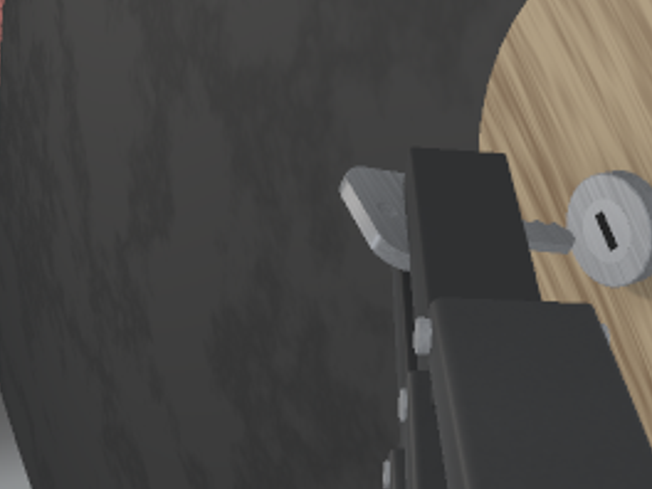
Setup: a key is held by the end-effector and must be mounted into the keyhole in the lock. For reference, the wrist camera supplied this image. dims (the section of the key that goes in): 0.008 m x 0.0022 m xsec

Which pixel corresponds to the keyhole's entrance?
(606, 231)

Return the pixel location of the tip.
(570, 238)

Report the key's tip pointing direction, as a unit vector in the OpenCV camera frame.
[0.85, 0.11, 0.52]

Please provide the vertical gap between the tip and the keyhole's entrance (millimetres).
12

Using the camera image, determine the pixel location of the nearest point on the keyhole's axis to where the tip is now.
(568, 240)

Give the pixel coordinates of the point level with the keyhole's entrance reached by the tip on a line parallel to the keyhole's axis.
(608, 229)

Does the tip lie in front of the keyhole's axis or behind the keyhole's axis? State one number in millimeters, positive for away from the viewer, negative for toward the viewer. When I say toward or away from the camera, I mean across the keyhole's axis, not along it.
-1

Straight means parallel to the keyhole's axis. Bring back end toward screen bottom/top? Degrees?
Toward screen bottom, 14.3°

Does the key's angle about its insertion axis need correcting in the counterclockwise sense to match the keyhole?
No.

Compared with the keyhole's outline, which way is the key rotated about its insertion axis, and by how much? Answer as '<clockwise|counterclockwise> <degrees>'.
counterclockwise 27.1

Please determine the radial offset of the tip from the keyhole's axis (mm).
1
